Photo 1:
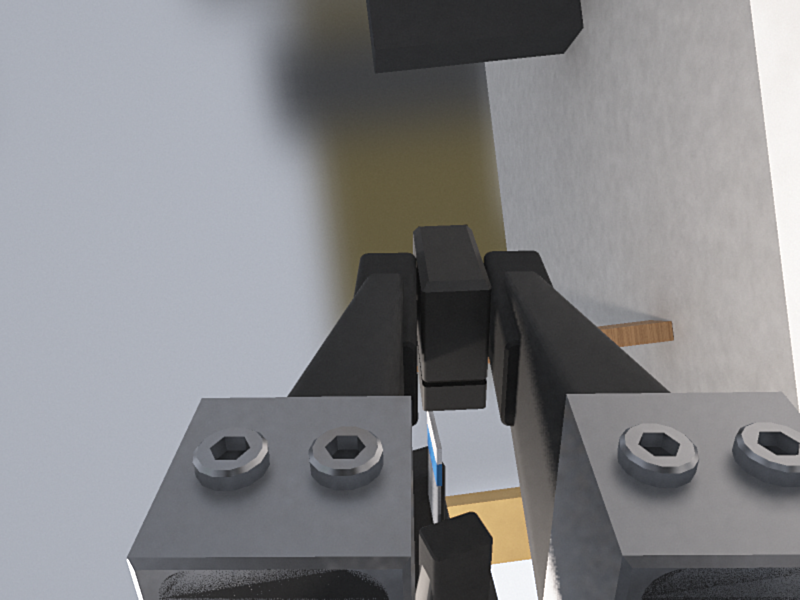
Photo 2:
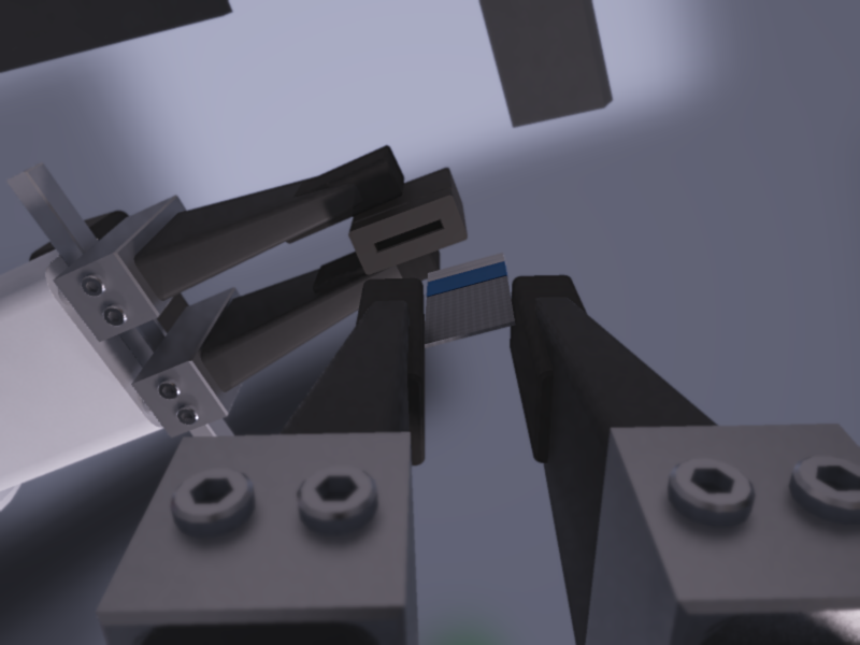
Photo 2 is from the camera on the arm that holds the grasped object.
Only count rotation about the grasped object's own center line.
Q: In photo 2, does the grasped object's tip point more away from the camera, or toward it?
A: Away
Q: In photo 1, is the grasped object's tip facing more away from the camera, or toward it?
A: Toward
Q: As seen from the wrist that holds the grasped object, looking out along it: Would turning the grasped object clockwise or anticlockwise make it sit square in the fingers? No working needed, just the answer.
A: Clockwise
